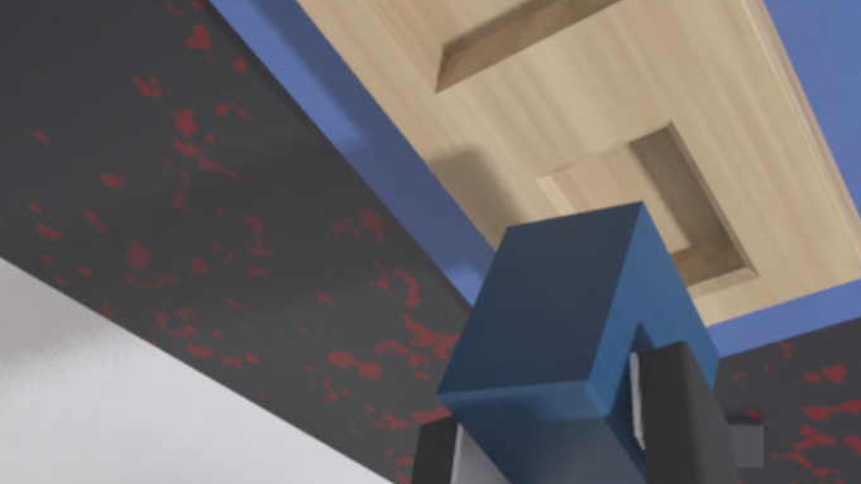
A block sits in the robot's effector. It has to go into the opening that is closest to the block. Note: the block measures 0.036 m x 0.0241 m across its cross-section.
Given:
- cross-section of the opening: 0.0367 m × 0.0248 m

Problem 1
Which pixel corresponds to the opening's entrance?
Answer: (650, 229)
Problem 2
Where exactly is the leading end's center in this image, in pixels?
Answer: (618, 289)
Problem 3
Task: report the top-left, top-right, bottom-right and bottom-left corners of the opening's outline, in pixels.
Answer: (548, 181), (666, 132), (747, 273), (638, 309)
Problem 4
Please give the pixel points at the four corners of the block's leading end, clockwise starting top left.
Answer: (515, 225), (641, 201), (714, 349), (600, 360)
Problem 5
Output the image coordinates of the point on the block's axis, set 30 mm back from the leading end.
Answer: (575, 434)
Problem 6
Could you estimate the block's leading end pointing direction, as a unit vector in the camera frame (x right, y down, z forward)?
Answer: [0.24, -0.76, 0.60]
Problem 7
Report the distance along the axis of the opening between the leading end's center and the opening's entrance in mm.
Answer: 28 mm
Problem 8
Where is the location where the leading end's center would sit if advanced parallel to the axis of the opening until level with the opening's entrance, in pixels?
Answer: (631, 190)
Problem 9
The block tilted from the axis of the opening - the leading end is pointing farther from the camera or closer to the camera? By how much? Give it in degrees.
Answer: Closer, 5°
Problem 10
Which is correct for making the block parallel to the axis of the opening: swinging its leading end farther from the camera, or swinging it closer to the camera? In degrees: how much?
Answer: Farther, 5°
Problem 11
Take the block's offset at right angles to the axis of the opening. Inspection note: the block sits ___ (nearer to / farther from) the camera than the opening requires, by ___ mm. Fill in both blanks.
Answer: Nearer to, 9 mm
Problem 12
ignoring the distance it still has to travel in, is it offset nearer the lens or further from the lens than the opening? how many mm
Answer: nearer the lens, 9 mm
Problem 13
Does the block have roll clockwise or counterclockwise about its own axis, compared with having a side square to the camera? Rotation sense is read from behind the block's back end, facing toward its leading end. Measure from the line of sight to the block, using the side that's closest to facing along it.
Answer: Counterclockwise
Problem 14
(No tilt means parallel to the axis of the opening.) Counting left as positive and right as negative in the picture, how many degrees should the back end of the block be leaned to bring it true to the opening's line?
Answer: -7°
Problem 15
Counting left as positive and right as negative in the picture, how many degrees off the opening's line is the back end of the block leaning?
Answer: 7°
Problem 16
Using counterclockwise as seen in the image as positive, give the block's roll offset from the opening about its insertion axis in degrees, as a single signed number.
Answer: -6
